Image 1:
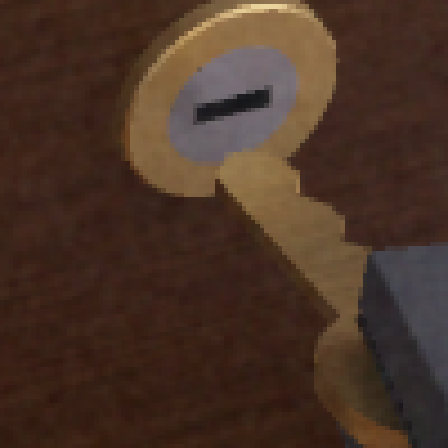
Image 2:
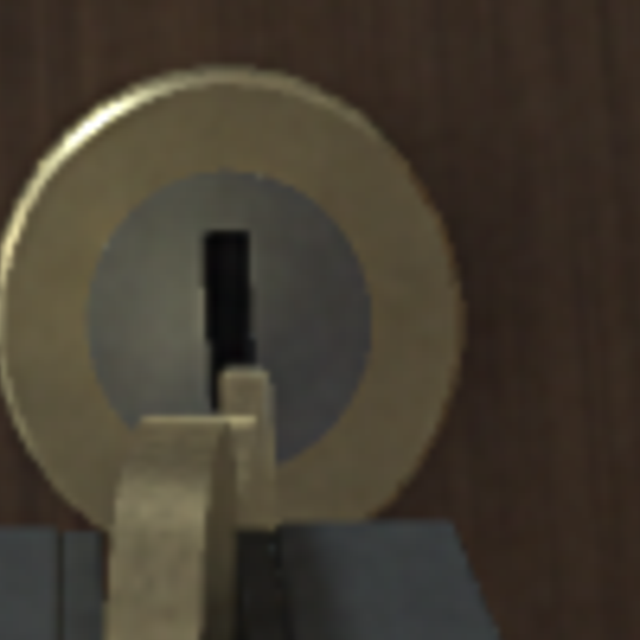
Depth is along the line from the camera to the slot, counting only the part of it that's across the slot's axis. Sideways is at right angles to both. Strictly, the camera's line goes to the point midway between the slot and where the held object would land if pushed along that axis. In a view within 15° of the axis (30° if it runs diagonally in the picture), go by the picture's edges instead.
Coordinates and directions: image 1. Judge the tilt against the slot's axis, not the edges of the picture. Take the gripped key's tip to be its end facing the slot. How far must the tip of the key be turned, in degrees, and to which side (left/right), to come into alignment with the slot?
4 degrees, right
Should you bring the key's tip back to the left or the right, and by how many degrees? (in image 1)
The right, 4°
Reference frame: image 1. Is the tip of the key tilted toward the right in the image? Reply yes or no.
no
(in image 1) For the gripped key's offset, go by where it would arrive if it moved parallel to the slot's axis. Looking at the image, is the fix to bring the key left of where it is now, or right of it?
The fix is to bring it right.
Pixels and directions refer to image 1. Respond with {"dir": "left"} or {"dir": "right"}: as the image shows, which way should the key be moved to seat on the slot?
{"dir": "right"}
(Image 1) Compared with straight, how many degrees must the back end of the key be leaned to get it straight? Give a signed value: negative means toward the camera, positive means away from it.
+6°
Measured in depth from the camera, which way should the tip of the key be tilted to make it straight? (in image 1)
Toward the camera
